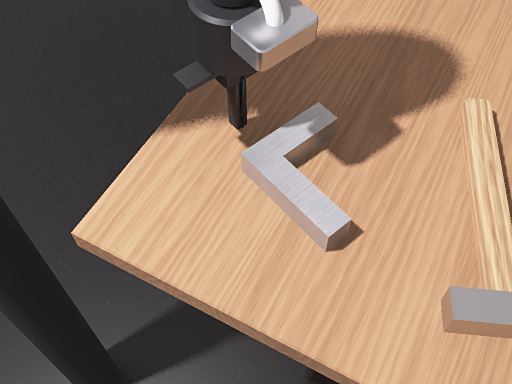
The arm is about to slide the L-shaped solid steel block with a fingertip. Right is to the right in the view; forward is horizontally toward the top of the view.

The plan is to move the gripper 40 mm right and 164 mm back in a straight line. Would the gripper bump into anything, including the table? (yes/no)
yes
